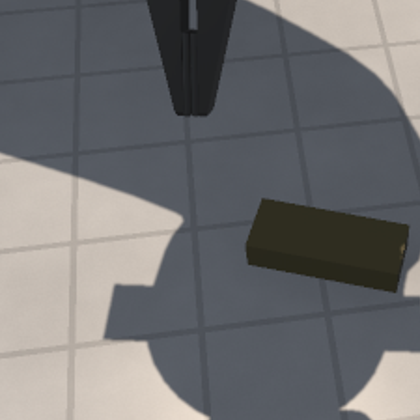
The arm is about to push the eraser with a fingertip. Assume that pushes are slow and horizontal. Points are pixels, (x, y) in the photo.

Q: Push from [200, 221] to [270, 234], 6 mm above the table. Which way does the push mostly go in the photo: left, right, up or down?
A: right

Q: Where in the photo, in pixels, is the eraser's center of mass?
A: [328, 244]

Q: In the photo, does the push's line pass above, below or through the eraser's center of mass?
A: Through it

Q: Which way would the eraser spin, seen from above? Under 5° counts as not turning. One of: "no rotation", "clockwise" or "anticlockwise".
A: no rotation
